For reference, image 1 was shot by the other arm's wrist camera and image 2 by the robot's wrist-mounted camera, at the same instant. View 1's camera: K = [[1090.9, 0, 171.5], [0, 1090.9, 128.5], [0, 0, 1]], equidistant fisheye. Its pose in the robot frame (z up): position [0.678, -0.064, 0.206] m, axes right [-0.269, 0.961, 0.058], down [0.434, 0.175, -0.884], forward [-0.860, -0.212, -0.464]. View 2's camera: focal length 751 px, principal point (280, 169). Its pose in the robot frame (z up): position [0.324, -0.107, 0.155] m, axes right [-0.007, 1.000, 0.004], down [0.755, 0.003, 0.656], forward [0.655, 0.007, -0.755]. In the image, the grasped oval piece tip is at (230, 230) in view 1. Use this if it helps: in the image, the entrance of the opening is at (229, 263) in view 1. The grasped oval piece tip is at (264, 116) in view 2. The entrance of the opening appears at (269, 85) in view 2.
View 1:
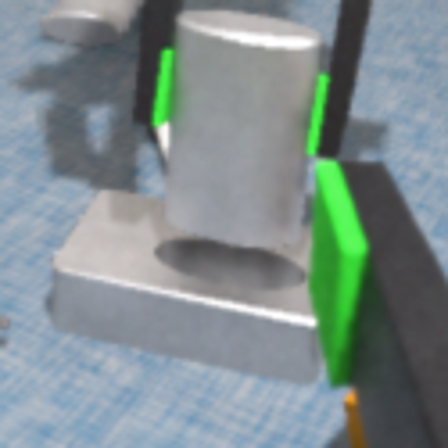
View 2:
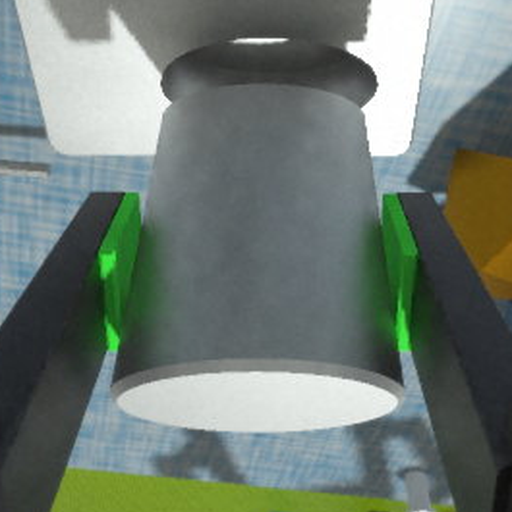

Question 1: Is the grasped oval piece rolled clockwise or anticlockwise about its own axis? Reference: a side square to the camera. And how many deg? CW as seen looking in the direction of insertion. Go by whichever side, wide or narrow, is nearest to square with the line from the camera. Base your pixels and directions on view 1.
Clockwise, 10°
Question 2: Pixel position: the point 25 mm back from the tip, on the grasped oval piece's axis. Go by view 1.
(237, 155)
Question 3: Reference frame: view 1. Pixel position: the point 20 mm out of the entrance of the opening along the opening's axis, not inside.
(235, 206)
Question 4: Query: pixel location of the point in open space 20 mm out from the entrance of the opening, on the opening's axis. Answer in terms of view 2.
(268, 144)
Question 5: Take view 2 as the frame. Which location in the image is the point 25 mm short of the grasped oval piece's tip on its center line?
(262, 202)
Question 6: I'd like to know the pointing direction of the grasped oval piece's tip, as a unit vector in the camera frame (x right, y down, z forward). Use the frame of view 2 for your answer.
[0.00, -0.66, 0.75]
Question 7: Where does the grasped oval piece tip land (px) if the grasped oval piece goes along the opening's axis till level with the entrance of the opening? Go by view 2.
(264, 83)
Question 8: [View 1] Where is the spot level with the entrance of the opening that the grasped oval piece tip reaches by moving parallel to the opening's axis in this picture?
(226, 262)
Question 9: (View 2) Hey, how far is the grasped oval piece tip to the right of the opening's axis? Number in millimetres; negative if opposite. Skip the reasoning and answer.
-1
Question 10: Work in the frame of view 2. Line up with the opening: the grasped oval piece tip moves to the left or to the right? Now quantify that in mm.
Right, 1 mm
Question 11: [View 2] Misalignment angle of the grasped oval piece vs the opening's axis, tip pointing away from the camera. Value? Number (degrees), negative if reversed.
0
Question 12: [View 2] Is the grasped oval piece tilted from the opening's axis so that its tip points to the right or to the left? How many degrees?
0°
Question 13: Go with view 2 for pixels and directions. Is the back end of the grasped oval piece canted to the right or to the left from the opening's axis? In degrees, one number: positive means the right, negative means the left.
0
